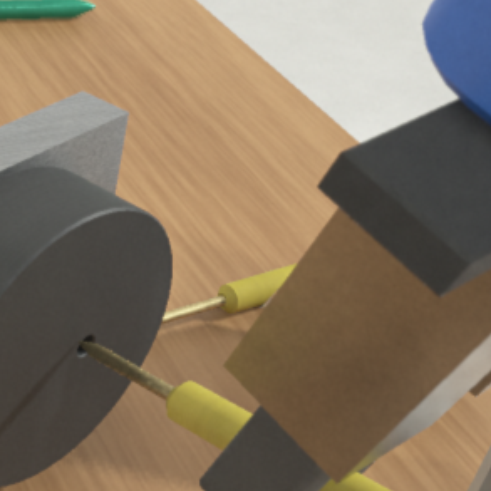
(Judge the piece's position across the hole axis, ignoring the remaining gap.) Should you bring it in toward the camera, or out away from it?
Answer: Out away from it

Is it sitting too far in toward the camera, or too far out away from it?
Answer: Too far in toward the camera

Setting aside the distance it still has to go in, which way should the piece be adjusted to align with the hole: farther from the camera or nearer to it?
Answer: Farther

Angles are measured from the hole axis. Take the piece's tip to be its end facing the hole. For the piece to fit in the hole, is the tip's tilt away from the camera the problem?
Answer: Yes

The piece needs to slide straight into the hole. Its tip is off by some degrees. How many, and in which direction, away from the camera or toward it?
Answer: 8.3 degrees, away from the camera.

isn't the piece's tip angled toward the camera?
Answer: no

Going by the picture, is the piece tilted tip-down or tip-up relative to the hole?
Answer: tip-down
